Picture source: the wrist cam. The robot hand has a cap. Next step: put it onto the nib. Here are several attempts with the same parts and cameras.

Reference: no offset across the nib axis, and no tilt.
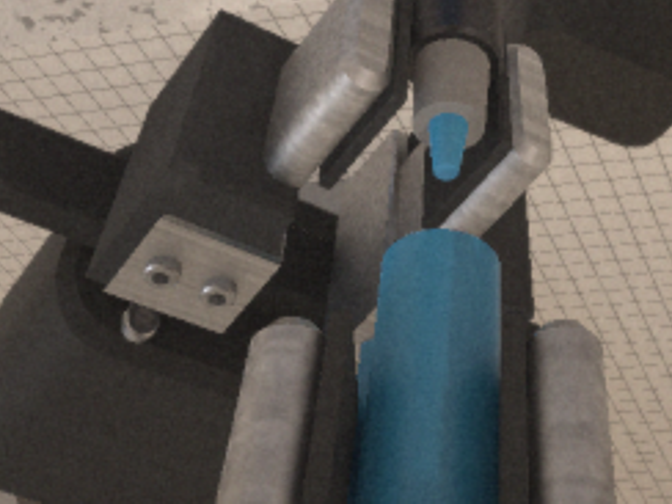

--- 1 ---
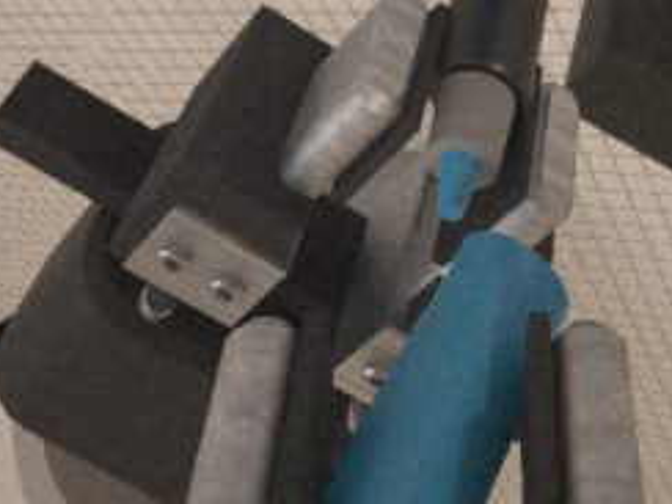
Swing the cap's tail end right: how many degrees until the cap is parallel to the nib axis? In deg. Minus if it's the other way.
17.1
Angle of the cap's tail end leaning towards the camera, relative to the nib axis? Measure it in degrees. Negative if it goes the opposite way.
-3.4
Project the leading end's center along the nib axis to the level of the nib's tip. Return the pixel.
[524, 224]

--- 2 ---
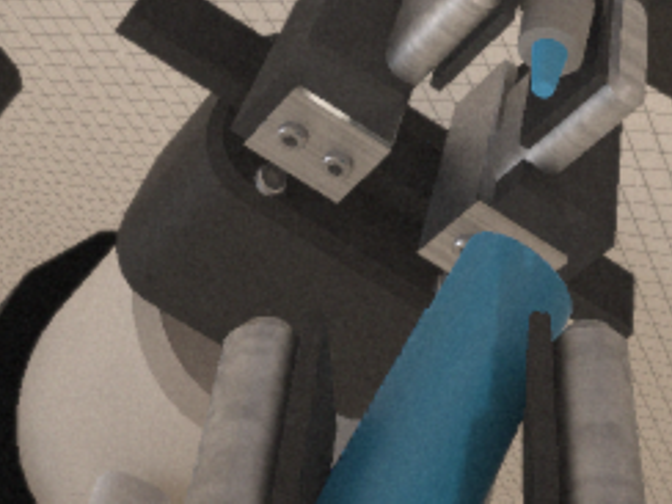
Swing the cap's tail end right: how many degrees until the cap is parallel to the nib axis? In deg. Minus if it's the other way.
17.3
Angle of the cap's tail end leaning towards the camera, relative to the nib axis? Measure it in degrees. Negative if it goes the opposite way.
-2.8
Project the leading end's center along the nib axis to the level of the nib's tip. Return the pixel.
[553, 88]

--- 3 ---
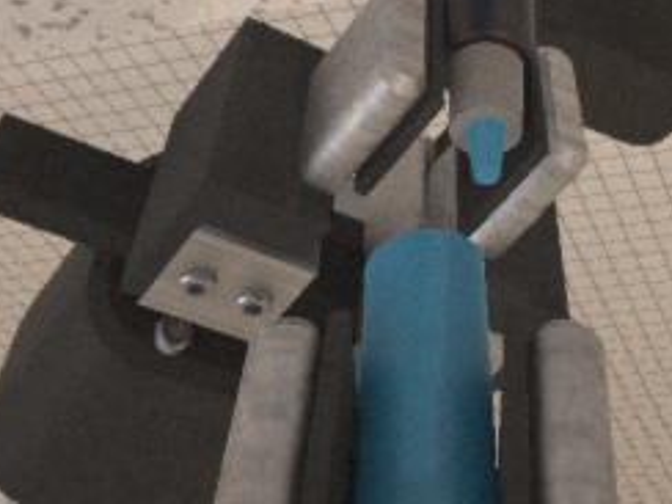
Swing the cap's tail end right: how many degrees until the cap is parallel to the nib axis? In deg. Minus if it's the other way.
-3.5
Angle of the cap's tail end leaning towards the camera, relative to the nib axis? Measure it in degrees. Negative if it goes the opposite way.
0.0
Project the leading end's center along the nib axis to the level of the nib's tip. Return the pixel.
[429, 177]
